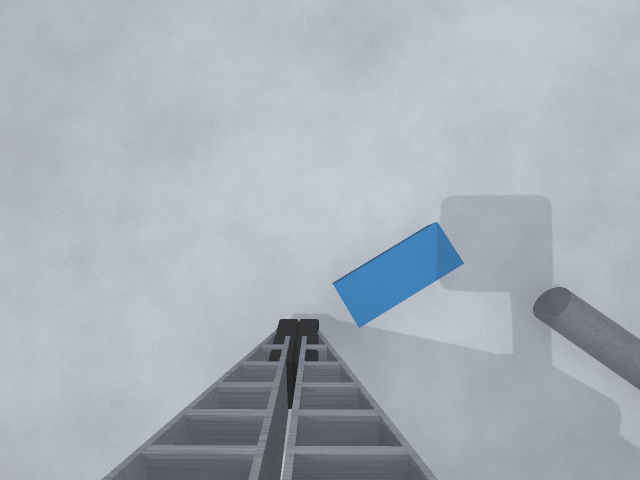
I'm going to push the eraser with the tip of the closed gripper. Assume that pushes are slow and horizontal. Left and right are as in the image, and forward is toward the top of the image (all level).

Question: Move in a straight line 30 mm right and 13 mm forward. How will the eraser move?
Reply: It slides, and turns counterclockwise by about 10° (seen from above).

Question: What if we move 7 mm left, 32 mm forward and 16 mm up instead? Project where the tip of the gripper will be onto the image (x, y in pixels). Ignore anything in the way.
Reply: (278, 267)
